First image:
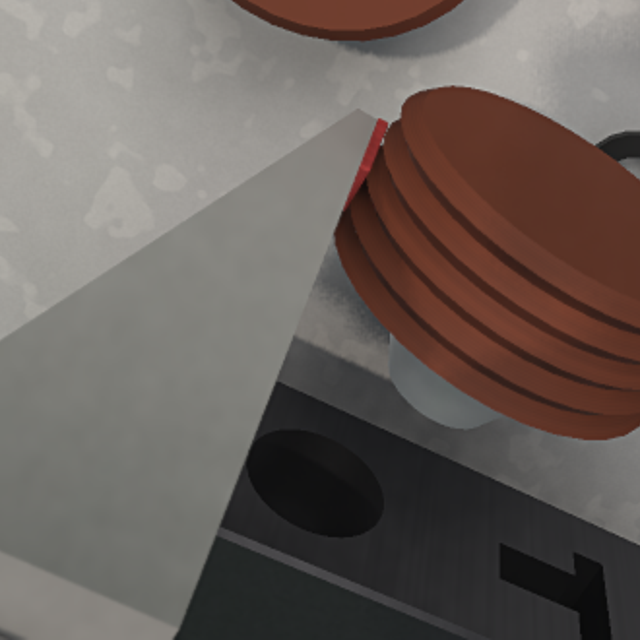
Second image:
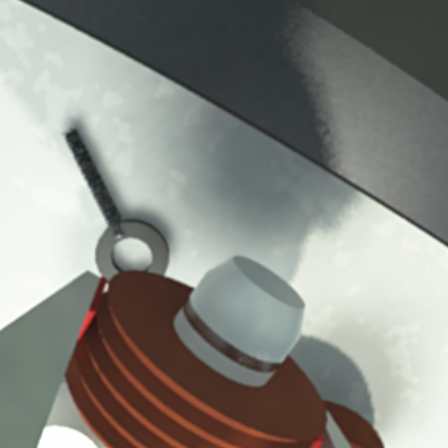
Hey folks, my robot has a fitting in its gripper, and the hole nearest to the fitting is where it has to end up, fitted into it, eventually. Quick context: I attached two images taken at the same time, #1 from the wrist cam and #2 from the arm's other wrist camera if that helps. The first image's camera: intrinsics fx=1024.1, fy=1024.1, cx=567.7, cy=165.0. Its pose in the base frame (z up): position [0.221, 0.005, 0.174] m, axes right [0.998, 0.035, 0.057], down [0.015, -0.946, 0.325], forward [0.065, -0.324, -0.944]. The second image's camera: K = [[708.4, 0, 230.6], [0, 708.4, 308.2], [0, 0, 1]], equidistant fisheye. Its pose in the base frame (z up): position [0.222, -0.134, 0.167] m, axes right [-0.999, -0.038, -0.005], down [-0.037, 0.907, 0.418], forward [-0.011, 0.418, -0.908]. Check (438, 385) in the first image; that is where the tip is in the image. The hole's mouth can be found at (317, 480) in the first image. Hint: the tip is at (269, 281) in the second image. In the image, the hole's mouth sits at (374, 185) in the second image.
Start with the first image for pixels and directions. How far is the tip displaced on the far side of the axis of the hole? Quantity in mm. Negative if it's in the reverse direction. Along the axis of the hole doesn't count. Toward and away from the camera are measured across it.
-2.3
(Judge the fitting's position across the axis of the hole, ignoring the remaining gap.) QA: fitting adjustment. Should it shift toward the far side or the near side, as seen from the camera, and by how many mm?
Far side, 2.3 mm
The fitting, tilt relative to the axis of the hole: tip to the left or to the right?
left
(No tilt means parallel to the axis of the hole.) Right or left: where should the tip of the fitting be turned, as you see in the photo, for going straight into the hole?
right
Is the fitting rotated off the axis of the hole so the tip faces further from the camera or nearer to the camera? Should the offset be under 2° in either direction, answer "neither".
further
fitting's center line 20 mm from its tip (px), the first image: (507, 289)
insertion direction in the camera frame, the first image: [-0.50, 0.83, 0.25]
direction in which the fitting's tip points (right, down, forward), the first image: [-0.55, 0.78, 0.30]
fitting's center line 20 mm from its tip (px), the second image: (216, 356)
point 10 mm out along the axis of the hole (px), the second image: (347, 226)
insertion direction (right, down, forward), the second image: [0.51, -0.78, -0.36]
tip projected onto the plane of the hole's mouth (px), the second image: (343, 169)
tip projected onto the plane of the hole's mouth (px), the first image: (359, 515)
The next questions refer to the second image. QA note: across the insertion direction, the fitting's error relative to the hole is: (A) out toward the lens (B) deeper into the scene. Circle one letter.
A
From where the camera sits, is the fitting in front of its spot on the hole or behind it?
in front
